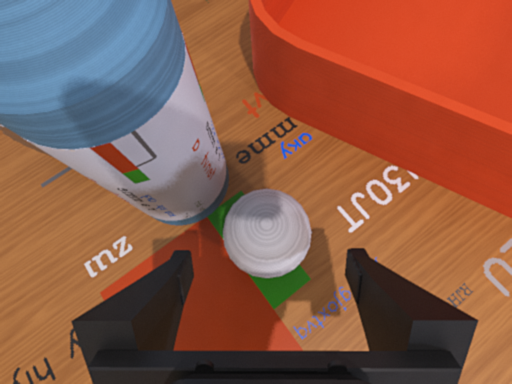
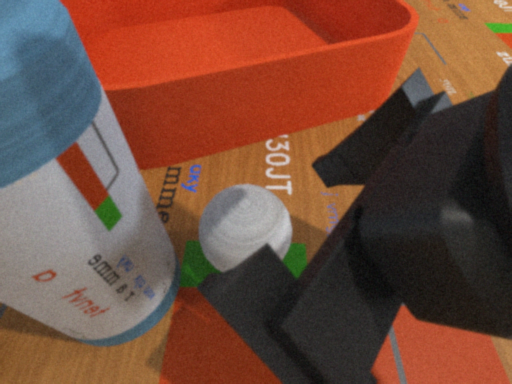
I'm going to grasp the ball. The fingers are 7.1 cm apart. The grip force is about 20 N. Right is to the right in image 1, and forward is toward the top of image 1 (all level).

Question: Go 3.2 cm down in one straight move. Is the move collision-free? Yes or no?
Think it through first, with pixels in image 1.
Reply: Path of the gripper's tip: [268, 262] to [268, 267]
Height above the table: 4.8 cm to 1.6 cm
Nothing is in the way.
Answer: Yes
